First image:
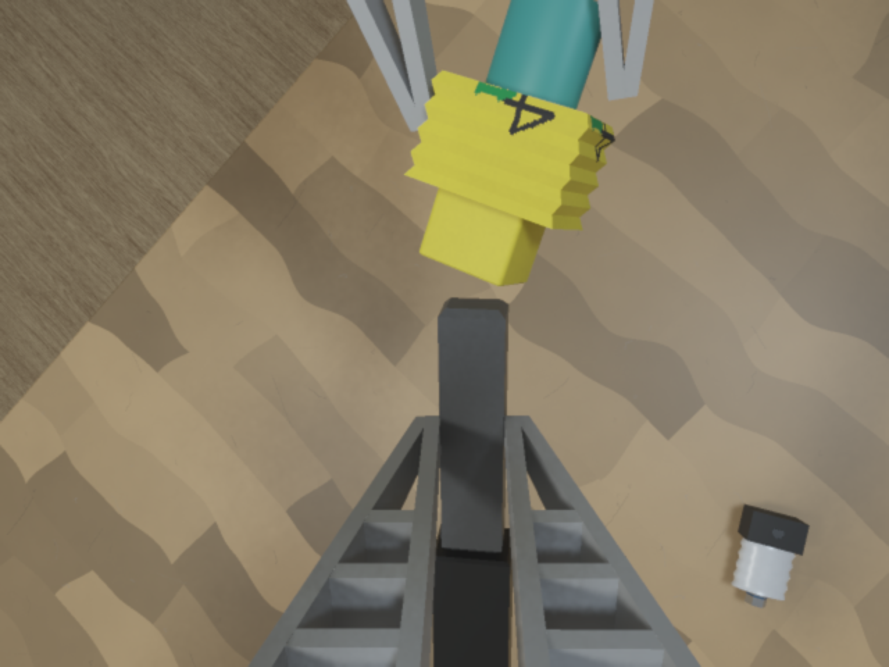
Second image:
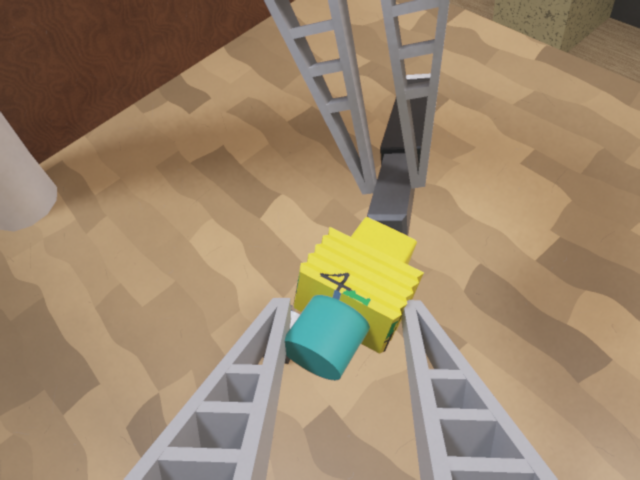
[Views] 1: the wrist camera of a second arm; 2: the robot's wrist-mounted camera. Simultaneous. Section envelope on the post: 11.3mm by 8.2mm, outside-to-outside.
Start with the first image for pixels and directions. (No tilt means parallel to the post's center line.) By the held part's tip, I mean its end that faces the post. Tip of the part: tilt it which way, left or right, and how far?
18° to the right

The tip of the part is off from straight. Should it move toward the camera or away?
away

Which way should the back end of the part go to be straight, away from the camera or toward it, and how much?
Toward the camera, 6 degrees.

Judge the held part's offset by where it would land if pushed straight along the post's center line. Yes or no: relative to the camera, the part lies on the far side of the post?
Yes

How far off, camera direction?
1.4 mm too far from the camera.
